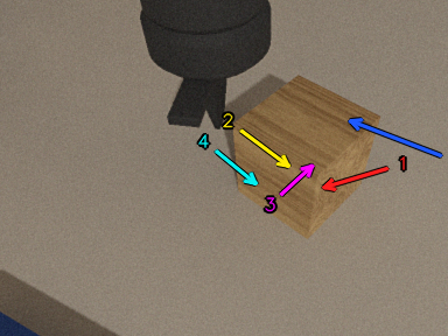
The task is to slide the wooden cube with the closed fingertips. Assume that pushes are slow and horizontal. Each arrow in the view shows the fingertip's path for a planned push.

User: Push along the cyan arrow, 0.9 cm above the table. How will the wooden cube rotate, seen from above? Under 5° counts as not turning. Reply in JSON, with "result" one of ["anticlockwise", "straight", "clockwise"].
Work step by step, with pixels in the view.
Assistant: The push goes from (216, 151) to (255, 183).
In the view, it goes mostly right.
The center of mass is at (303, 157). Projected to the push's height, it's at (300, 178).
The push's line passes below the center of mass.
Pushing right, below the center of mass, turns it counterclockwise.
Answer: {"result": "anticlockwise"}
